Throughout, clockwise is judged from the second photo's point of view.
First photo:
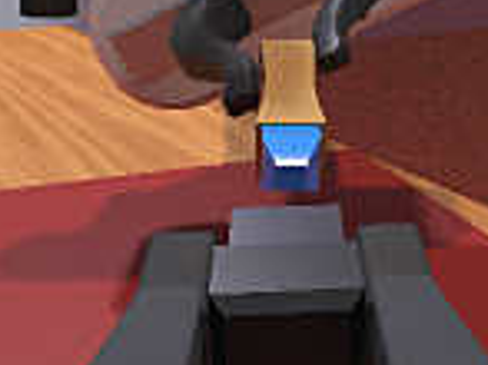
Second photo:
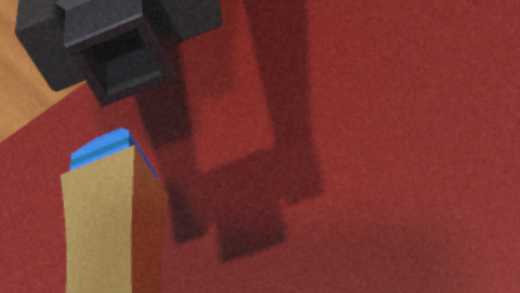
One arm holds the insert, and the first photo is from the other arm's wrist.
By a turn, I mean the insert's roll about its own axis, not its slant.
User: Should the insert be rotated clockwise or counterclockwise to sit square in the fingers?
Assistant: Clockwise
